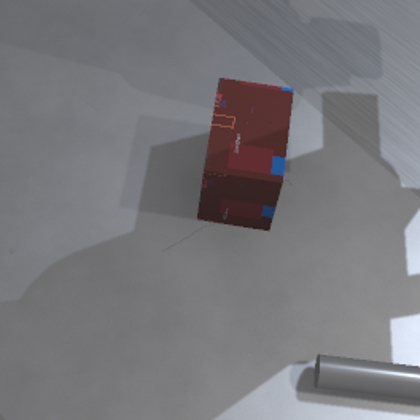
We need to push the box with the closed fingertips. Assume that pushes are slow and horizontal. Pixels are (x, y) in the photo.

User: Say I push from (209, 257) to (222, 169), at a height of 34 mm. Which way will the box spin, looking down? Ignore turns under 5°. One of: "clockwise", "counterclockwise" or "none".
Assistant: clockwise

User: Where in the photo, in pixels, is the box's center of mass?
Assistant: (244, 155)

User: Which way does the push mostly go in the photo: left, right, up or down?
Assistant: up
